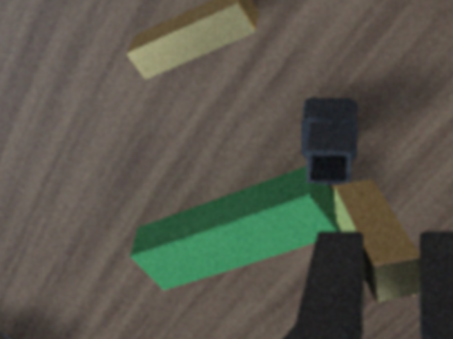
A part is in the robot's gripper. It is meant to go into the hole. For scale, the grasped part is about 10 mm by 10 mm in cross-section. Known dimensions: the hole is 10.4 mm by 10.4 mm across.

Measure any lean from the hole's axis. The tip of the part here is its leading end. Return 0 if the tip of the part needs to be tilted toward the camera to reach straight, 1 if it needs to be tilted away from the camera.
0

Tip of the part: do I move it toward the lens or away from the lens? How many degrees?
Toward the lens, 18°

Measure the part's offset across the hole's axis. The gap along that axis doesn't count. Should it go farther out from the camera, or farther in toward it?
Farther out from the camera, 13.0 mm.

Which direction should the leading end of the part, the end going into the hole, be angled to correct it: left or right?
right

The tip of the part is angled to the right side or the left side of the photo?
It is angled to the left side.

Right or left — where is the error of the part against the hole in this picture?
Right
